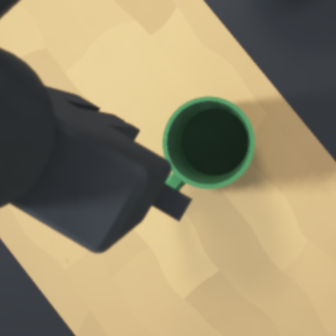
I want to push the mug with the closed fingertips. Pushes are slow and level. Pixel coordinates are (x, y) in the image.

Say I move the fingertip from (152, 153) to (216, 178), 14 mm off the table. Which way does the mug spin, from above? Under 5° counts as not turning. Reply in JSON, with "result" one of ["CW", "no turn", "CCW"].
{"result": "CCW"}
